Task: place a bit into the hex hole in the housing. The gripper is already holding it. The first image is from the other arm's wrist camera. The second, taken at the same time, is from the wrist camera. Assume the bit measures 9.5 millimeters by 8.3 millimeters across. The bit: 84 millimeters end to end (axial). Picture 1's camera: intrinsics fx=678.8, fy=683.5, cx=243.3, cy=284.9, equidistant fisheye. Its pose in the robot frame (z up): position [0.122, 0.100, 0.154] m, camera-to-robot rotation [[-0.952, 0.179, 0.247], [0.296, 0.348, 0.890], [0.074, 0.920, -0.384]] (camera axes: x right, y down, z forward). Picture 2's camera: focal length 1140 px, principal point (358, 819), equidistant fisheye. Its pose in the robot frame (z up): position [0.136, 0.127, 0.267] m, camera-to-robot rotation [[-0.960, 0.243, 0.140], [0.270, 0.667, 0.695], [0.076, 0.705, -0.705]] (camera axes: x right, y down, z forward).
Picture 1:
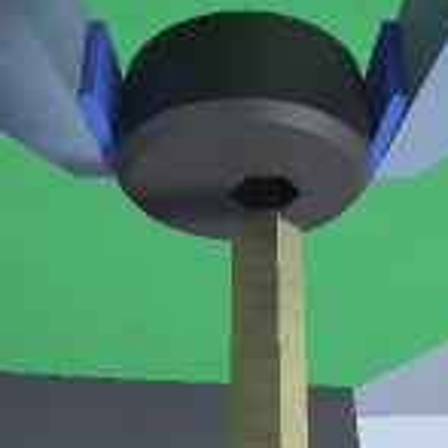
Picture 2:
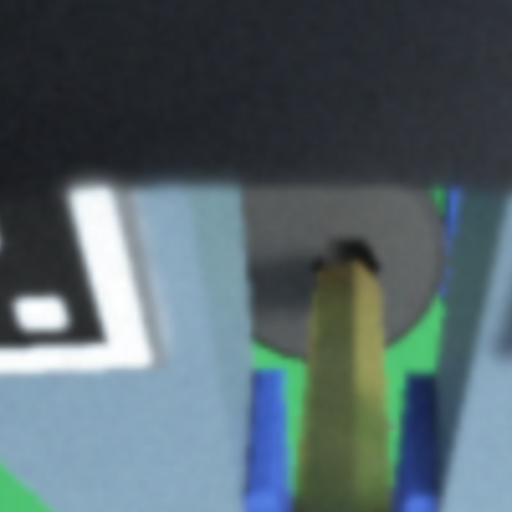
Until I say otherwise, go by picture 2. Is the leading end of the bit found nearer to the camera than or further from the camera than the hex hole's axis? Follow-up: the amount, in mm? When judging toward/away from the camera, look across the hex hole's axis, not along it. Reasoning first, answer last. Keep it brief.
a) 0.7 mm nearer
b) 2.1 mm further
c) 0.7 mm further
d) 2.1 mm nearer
Picture 2: tip at (346, 289), hex hole at (346, 267)
Picture 1: tip at (265, 228), hex hole at (265, 193)
Let g be the gap along the axis, d the offset away from picture 2's camera, and s the offset to the right in picture 2
s ≈ 0.0 mm
In picture 2 it looks 3.3 mm out along the axis: 0.3 g + 0.96 d = 3.3
In picture 1 it looks 4.7 mm out along the axis: 0.86 g + 0.5 d + 0.02 s = 4.7
Solving: g = 4.2 mm, d = 2.1 mm
=> b

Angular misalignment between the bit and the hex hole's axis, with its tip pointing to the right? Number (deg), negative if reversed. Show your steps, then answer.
Tip at (346, 289)
50 mm back along its center line: (342, 443)
If it were straight, that would be at (342, 443)
The difference has a component of 0.0 px to the left
At about 9.91 px/mm, that's 0.0 / 9.91 = 0.0 mm
Its tail end leans asin(0.0 / 50) = 0° that way
=> 0
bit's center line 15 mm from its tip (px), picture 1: (267, 335)
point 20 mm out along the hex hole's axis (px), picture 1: (267, 336)
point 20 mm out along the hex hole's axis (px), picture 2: (345, 312)
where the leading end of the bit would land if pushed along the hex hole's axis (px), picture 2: (346, 280)
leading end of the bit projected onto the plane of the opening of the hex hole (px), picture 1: (265, 201)

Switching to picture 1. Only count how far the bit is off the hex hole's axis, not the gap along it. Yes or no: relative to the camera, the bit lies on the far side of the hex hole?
Yes

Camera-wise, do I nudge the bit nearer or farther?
nearer
